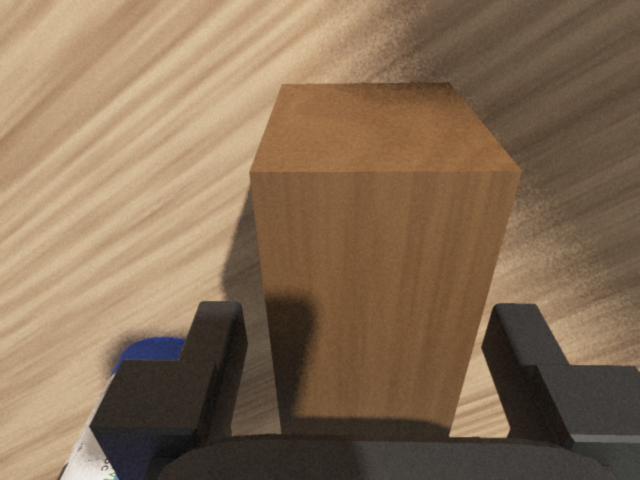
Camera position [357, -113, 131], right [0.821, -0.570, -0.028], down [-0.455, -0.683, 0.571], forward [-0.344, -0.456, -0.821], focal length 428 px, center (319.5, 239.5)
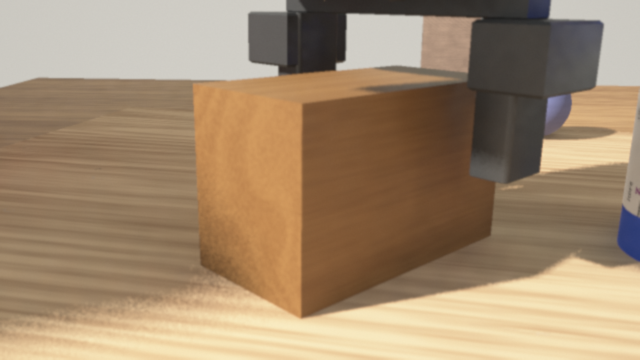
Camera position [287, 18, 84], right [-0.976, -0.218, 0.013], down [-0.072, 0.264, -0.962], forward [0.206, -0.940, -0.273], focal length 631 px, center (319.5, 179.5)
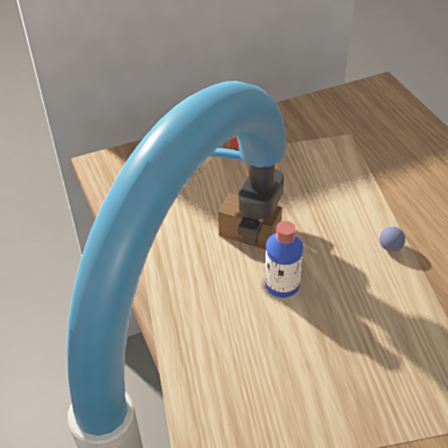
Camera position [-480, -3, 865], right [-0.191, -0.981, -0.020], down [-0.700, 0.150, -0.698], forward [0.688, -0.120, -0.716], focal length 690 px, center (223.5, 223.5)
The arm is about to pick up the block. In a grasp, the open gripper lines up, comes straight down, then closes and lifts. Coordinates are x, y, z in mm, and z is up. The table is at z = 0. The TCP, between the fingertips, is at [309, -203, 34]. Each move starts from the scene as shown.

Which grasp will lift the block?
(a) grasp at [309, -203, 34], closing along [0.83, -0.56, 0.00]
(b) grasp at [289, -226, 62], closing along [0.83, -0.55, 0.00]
(a)

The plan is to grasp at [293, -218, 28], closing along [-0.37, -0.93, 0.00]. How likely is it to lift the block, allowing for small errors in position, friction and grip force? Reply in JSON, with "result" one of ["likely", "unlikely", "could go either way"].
{"result": "unlikely"}

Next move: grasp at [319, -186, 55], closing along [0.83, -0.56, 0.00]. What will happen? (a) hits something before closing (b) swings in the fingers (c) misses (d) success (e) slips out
d

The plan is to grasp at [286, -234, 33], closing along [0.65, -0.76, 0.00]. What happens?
It slips out as the fingers close.

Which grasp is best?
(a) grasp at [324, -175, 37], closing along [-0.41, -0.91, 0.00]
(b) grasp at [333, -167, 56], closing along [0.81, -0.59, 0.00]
(b)

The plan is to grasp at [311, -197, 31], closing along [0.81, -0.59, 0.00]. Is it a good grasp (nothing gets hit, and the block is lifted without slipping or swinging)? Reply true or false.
true
